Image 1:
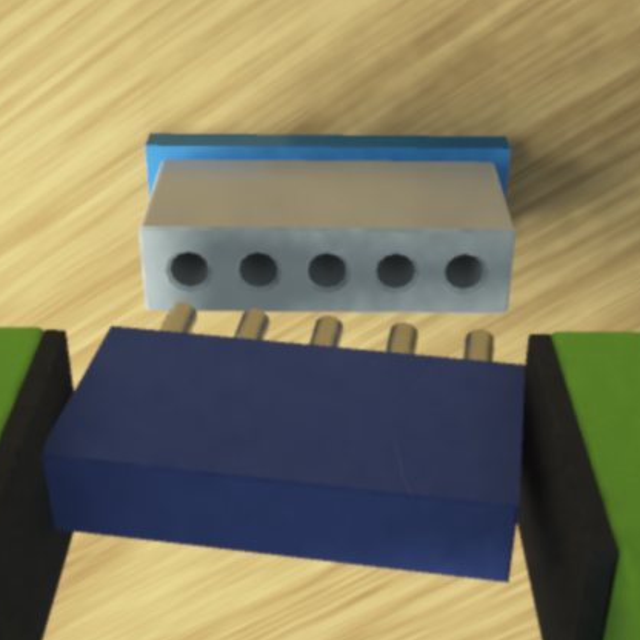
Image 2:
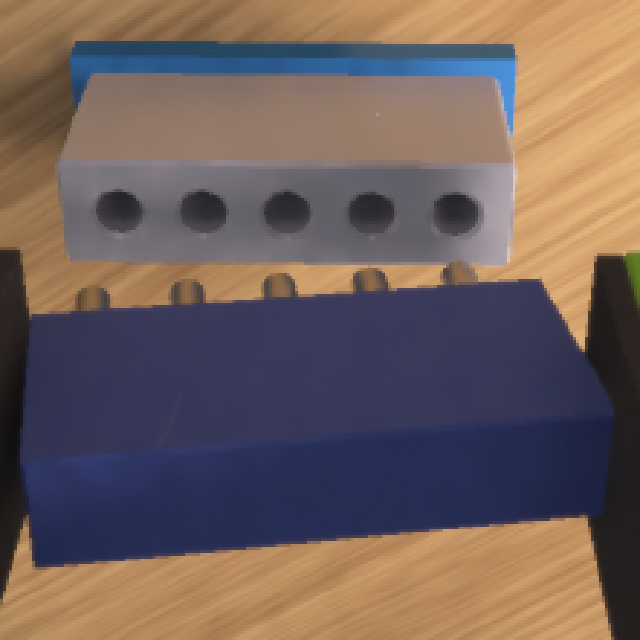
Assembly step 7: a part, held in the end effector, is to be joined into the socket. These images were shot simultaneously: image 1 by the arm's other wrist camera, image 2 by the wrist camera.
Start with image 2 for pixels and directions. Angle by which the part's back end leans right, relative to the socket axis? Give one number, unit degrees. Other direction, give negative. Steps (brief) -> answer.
Leading end at (278, 288)
30 mm back along its center line: (327, 490)
If it were straight, that would be at (260, 515)
The difference has a component of 64.8 px right
At about 14.37 px/mm, that's 64.8 / 14.37 = 4.5 mm
Its back end leans asin(4.5 / 30) = 9° that way, so its leading end points left
Answer: 9
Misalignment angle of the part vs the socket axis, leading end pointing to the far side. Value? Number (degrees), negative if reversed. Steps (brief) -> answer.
Leading end at (278, 288)
30 mm back along its center line: (327, 490)
If it were straight, that would be at (260, 515)
The difference has a component of 26.0 px to the near side
At about 11.14 px/mm, that's 26.0 / 11.14 = 2.3 mm
Its back end leans asin(2.3 / 30) = 4° that way, so its leading end points to the far side
Answer: 4
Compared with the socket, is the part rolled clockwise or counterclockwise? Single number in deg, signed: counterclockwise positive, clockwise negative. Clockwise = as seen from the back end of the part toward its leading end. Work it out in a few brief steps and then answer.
Across its leading end, its midline runs from (75, 303) to (473, 275)
Matched to the socket, that would run from (75, 303) to (473, 275)
So it's rolled about 0°
Answer: 0
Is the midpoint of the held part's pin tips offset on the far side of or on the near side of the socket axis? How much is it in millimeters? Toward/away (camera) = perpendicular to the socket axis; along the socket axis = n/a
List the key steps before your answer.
Image 2: leading end at (278, 288), socket at (287, 215)
Image 1: leading end at (329, 327), socket at (327, 272)
Let g be the gap along the axis, d the offset away from image 2's camera, and s the offset to the right in image 2
s ≈ -0.3 mm
In image 2 it looks 6.4 mm out along the axis: 0.48 g + 0.88 d = 6.4
In image 1 it looks 5.9 mm out along the axis: 0.46 g - 0.89 d - 0.07 s = 5.9
Solving: g = 13.1 mm, d = 0.1 mm
Answer: 0.1 mm to the far side
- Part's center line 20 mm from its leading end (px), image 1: (294, 445)
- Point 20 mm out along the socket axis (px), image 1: (326, 363)
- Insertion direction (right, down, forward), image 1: [0.00, -0.53, 0.85]
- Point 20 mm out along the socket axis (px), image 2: (278, 332)
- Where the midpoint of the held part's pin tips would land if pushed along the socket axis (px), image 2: (284, 216)
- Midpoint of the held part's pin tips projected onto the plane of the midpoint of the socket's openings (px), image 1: (329, 271)
